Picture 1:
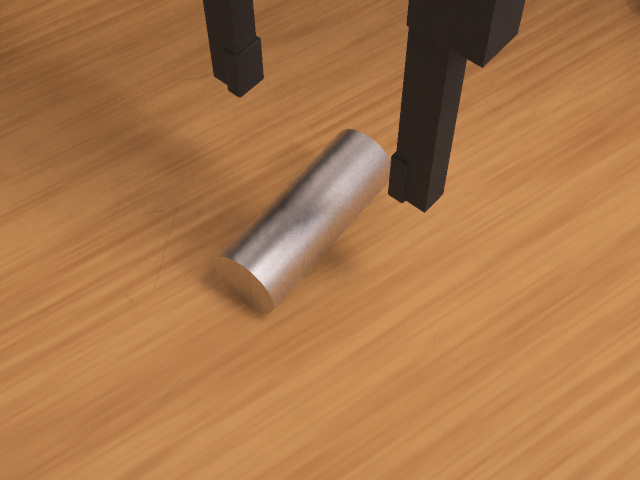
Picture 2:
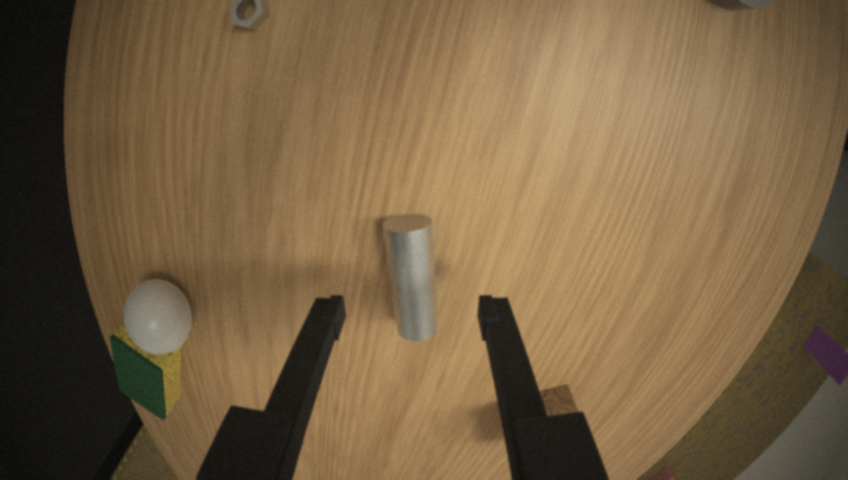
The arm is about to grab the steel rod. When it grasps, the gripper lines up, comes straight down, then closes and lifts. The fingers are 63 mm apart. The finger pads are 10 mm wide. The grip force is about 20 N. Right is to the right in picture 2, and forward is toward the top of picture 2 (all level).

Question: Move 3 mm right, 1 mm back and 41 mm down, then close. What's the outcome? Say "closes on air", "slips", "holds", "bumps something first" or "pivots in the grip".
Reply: holds

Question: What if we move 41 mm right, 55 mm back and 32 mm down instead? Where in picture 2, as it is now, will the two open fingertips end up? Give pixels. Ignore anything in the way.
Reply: (430, 347) and (526, 344)

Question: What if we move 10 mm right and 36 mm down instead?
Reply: (375, 269) and (486, 268)
